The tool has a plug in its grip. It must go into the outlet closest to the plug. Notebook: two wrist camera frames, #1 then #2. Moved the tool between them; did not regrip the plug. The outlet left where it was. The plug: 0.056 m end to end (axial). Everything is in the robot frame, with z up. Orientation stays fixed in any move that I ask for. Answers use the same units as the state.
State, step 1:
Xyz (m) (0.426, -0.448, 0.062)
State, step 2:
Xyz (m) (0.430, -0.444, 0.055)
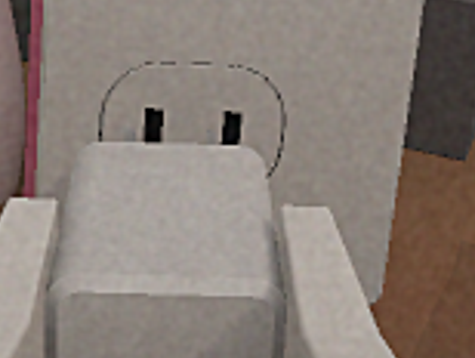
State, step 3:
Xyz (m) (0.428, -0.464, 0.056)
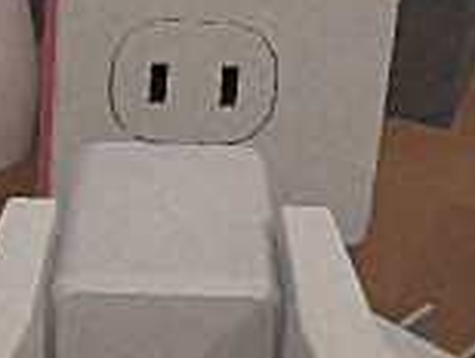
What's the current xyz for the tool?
(0.428, -0.464, 0.056)

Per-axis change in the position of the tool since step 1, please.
(0.002, -0.016, -0.006)
